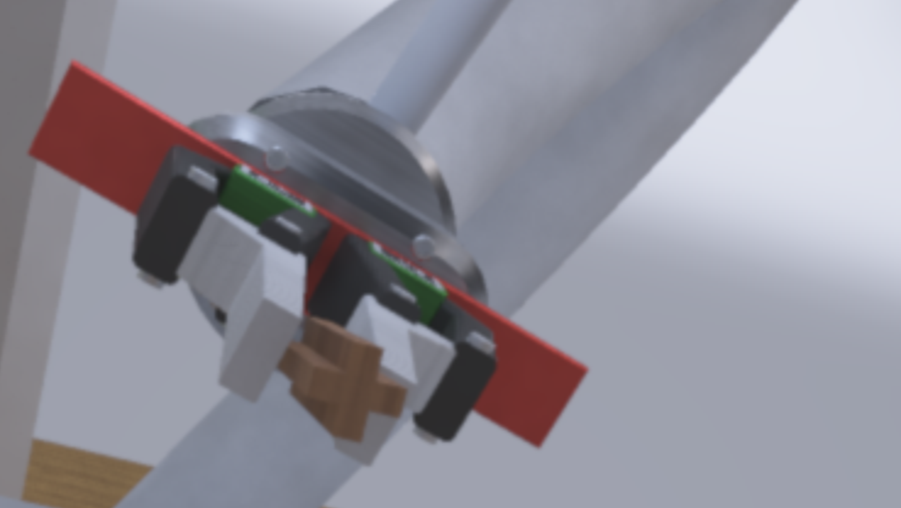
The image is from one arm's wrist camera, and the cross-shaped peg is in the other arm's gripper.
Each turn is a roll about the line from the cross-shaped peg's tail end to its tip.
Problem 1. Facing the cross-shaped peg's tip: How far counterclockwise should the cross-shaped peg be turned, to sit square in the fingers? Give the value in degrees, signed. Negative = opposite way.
-16

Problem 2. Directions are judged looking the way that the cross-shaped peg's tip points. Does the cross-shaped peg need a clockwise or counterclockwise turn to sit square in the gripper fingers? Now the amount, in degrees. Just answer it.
16° counterclockwise
